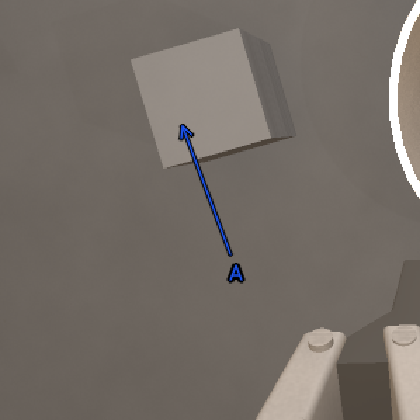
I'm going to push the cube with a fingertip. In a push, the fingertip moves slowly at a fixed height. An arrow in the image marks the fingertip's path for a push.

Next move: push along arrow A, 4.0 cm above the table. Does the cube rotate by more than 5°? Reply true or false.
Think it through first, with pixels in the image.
The push goes from (230, 254) to (182, 126).
In the image, it goes mostly up.
The center of mass is at (220, 101). Projected to the push's height, it's at (207, 99).
The push's line passes left of the center of mass.
Pushing up, left of the center of mass, turns it clockwise.
Answer: true
